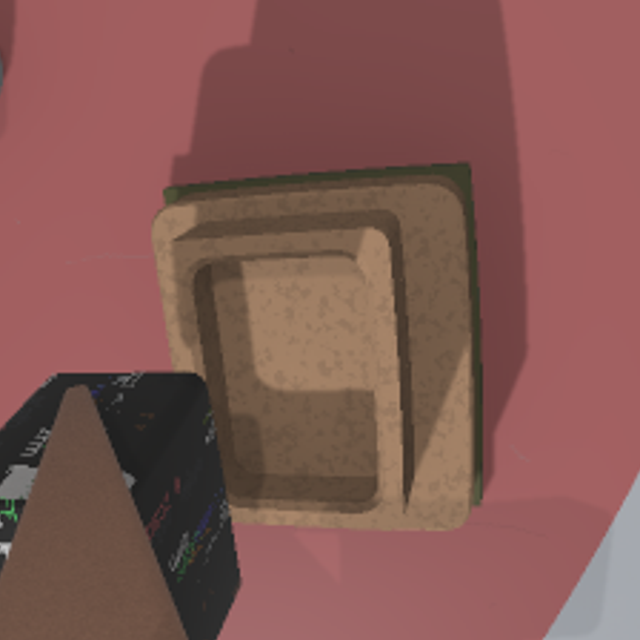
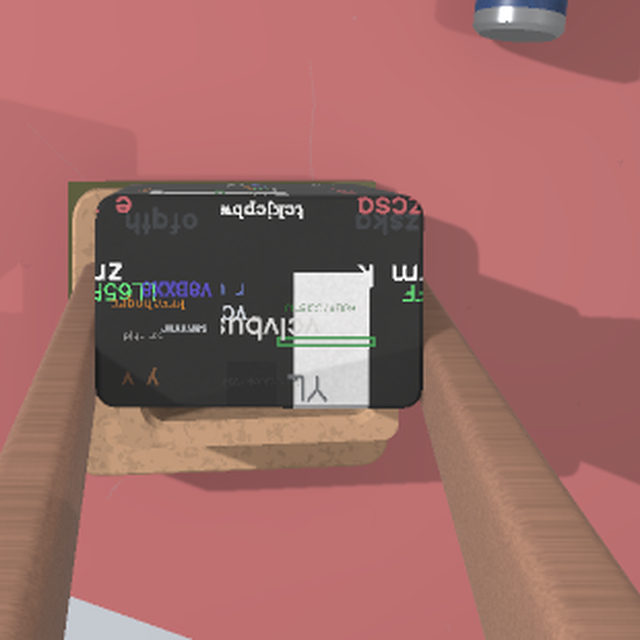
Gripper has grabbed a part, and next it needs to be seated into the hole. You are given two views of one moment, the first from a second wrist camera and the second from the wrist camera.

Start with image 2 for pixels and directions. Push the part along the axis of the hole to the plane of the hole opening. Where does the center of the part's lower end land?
(224, 249)

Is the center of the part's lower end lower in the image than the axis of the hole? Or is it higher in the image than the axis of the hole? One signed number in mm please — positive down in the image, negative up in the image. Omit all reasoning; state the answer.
-25.7

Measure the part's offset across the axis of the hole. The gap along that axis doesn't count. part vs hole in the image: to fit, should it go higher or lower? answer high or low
low

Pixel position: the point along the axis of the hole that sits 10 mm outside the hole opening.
(270, 349)

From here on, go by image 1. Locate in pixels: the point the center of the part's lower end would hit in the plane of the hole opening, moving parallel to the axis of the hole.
(196, 427)

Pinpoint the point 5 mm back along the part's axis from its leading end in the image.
(140, 497)

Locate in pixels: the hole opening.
(286, 389)

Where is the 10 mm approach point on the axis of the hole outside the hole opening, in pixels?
(276, 404)

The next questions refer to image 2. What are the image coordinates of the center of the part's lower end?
(245, 265)

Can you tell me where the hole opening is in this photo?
(263, 341)

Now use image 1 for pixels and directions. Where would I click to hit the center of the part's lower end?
(148, 485)

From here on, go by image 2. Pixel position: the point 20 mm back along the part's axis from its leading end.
(250, 277)

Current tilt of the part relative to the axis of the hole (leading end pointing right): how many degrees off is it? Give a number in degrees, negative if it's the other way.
+7

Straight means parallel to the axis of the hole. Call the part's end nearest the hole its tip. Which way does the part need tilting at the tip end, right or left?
Left

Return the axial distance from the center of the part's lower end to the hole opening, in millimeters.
33.2
